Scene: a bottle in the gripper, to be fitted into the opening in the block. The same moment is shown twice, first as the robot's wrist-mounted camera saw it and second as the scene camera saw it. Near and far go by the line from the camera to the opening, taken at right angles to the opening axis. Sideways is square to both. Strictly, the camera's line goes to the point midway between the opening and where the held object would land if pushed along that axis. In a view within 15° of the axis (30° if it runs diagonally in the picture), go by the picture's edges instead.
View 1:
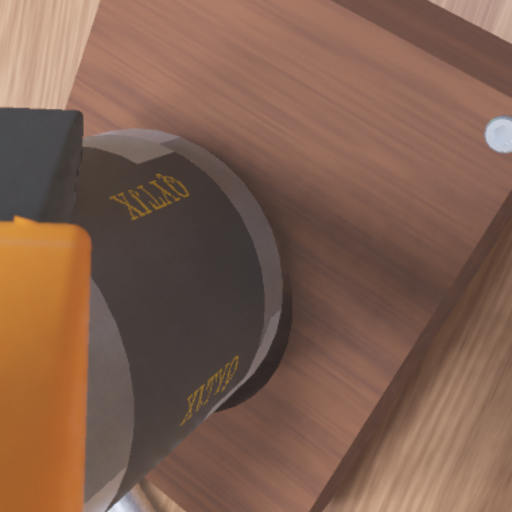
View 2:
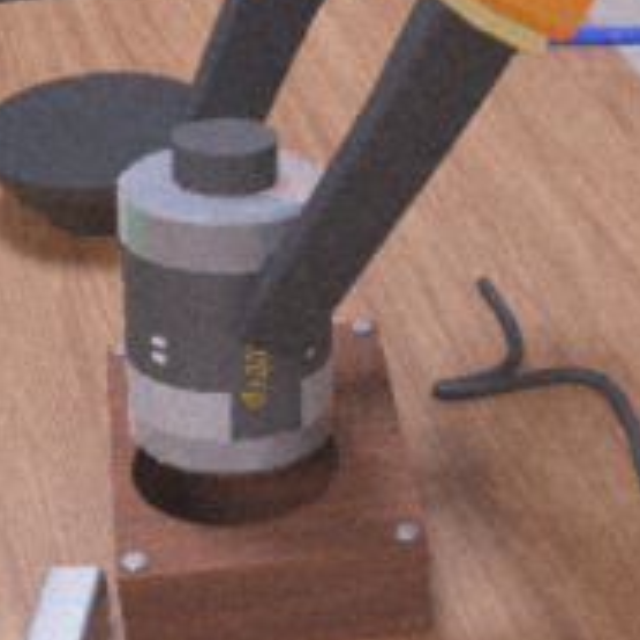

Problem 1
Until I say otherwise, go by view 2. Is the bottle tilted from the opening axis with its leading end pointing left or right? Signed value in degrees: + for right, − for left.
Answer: -4
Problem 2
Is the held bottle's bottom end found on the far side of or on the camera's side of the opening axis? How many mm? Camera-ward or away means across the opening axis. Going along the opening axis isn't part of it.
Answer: Far side, 6 mm
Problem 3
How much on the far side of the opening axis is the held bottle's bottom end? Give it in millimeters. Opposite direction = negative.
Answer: 6
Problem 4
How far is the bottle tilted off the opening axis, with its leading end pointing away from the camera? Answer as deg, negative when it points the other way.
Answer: -8
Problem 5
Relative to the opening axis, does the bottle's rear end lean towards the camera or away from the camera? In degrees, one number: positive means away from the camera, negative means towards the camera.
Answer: 8
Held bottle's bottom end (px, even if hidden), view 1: [148, 270]
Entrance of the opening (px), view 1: [161, 280]
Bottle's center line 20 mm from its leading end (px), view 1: [100, 297]
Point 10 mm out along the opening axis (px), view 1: [135, 296]
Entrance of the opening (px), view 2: [235, 462]
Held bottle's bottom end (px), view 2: [230, 429]
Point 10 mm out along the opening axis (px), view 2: [232, 434]
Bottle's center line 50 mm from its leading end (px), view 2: [227, 273]
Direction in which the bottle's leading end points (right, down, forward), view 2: [-0.03, 0.86, 0.51]
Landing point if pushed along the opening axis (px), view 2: [233, 451]
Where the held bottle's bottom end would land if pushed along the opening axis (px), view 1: [169, 259]
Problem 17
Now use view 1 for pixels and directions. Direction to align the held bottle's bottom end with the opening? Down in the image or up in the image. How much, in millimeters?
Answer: Down, 3 mm
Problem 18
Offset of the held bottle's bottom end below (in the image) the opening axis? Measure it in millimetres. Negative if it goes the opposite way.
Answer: -3
